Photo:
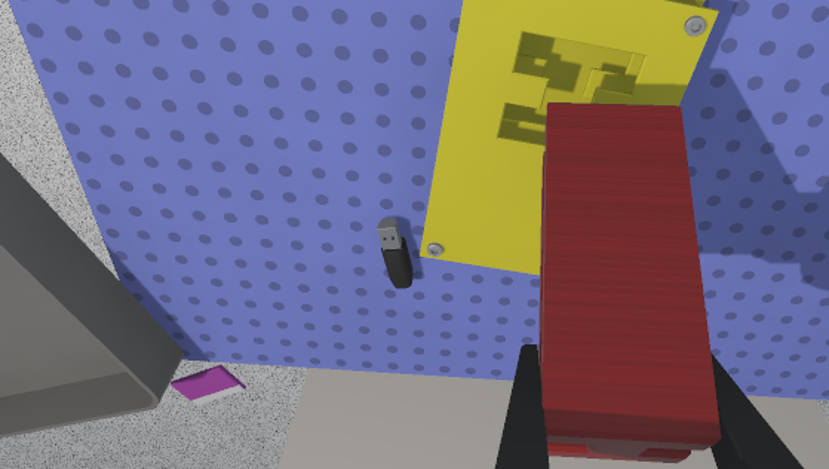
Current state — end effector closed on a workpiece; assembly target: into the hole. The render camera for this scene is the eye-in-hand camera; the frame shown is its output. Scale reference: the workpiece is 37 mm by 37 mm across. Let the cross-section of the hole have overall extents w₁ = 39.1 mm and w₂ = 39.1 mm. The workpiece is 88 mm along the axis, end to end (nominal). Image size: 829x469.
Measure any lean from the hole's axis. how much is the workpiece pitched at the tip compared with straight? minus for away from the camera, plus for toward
+22.5°
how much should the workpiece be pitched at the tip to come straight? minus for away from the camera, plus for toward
-22.5°
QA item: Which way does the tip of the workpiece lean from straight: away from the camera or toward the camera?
The tip leans 22.5° toward the camera.
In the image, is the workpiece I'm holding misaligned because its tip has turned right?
Yes
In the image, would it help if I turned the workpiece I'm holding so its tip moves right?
No
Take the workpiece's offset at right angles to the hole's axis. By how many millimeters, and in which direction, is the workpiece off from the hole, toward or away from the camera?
5 mm away from the camera
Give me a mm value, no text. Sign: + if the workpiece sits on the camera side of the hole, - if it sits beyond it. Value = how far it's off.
-5
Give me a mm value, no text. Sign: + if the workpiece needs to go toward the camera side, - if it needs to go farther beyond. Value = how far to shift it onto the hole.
5
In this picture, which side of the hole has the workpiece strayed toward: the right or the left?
It has strayed toward the right.
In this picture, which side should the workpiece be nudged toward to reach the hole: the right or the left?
It should be nudged toward the left.
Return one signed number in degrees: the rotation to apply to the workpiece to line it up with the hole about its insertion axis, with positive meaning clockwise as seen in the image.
11.8
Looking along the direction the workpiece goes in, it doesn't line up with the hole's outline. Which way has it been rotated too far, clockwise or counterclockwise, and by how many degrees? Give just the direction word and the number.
counterclockwise 11.8
